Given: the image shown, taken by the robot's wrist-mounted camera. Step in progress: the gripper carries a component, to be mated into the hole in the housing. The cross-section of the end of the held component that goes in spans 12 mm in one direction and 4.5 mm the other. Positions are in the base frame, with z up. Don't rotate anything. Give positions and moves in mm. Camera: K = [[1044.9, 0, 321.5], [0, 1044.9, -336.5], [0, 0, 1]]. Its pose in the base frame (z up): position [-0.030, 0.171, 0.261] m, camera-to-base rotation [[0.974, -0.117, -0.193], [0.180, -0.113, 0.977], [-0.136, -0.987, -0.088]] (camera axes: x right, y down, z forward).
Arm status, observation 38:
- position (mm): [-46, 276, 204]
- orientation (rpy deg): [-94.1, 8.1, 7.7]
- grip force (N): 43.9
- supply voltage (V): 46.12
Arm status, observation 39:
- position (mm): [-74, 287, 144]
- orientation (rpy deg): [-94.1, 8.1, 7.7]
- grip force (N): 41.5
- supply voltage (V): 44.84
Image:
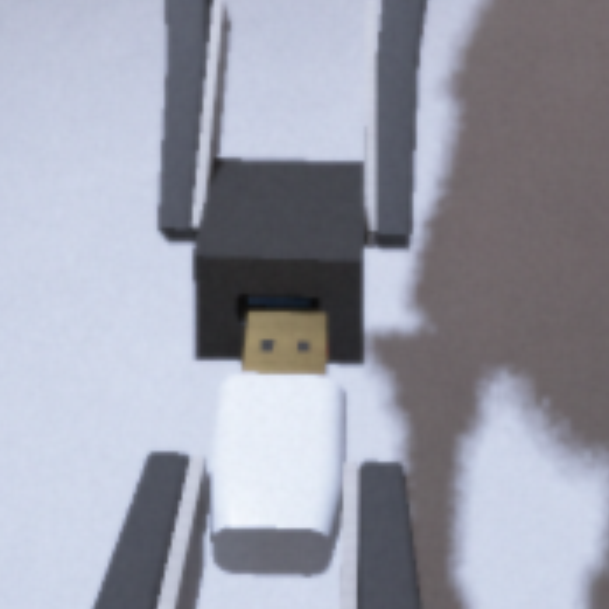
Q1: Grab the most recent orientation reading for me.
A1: [-94.1, 8.1, 7.7]
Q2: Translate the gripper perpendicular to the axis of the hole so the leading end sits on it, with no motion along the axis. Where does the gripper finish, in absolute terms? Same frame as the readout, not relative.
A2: [-76, 287, 144]
